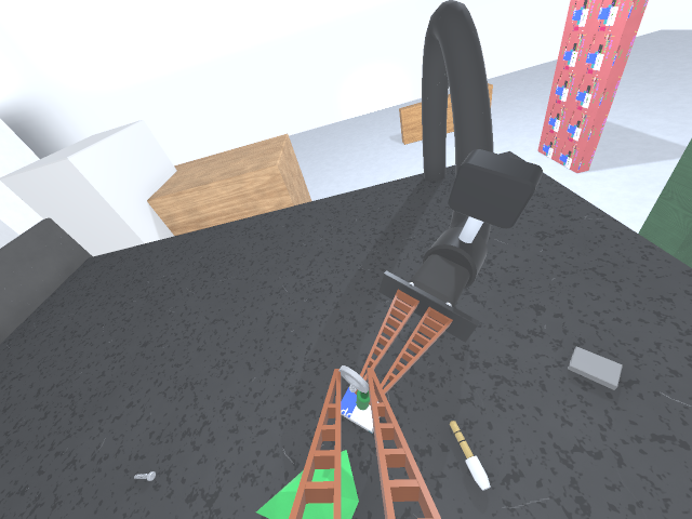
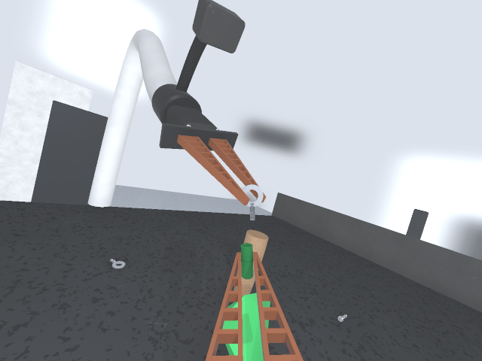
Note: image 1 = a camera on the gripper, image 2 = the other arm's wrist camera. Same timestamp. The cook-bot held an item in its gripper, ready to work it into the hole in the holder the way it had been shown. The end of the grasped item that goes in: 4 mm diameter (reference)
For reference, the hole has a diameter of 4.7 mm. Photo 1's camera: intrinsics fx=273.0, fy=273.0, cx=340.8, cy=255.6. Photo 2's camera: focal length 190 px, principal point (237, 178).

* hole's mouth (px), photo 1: (364, 394)
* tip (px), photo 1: (353, 388)
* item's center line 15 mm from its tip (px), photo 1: (353, 381)
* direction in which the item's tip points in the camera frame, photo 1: [0.01, 0.63, 0.77]
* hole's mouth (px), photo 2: (246, 245)
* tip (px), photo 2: (252, 219)
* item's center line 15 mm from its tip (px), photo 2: (252, 200)
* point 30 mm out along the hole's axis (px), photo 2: (245, 204)
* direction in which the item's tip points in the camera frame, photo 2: [0.03, 1.00, 0.05]
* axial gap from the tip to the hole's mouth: 17.4 mm
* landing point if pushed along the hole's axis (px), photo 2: (252, 242)
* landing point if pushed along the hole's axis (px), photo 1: (352, 396)
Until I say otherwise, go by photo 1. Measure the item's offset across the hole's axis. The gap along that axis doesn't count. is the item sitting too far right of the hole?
no
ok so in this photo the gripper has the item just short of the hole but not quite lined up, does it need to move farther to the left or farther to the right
farther to the right
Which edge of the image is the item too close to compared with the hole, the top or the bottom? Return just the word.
bottom
